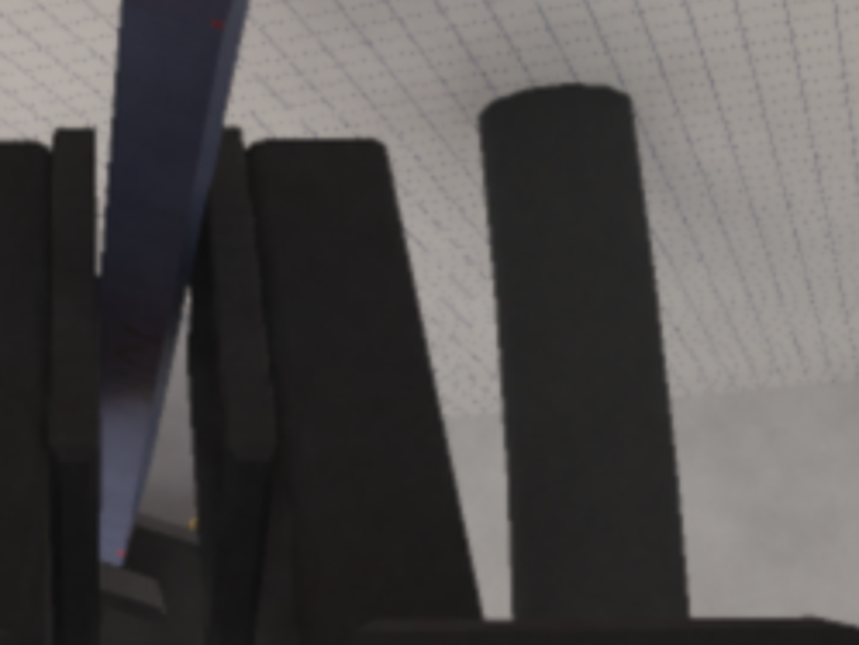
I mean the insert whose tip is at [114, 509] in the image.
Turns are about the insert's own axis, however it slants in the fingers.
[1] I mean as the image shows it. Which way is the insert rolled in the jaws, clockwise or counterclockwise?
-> Clockwise
